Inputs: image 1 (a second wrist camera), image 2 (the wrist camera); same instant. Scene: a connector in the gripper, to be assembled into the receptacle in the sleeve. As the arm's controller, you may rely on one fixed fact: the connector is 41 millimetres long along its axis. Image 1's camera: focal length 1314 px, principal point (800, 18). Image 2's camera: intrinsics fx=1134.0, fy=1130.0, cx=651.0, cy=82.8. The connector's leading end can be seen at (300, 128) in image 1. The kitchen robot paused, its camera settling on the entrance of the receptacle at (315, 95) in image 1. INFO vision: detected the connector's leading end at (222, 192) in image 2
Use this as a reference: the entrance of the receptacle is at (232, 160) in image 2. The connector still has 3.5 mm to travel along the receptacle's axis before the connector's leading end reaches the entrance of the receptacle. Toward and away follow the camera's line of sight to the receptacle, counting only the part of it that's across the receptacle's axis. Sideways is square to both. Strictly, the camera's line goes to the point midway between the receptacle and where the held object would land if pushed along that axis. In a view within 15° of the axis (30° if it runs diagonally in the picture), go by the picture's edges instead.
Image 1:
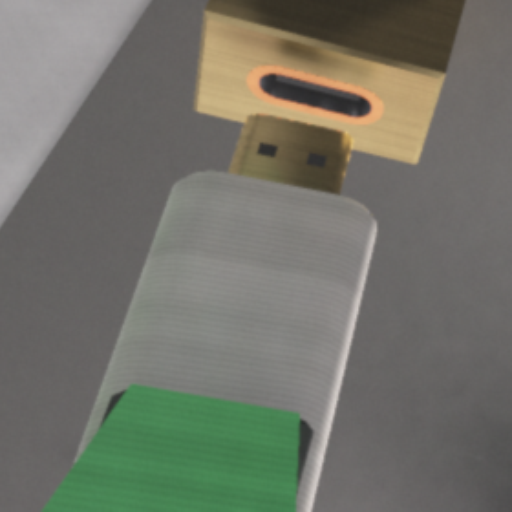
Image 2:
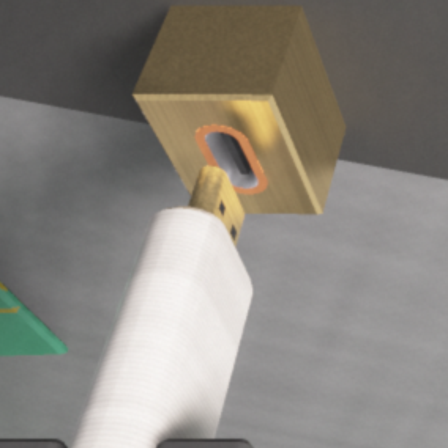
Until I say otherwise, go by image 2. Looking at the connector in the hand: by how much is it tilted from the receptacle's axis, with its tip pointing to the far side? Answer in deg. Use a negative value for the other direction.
+4
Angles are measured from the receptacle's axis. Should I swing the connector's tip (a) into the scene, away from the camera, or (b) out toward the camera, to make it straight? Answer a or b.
b
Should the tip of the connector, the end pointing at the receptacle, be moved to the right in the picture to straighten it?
Yes
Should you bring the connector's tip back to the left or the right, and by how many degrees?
The right, 2°
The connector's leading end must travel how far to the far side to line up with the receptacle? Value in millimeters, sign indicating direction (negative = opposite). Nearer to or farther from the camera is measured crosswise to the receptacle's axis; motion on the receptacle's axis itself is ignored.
-0.2
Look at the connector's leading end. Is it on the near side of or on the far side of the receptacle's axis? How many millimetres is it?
far side, 0.2 mm
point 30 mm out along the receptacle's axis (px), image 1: (190, 443)
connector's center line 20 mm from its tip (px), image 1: (231, 363)
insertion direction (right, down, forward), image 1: [0.02, -0.72, 0.70]
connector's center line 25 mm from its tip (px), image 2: (146, 443)
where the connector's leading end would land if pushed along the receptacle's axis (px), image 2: (233, 162)
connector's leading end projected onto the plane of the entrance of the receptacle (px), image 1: (312, 94)
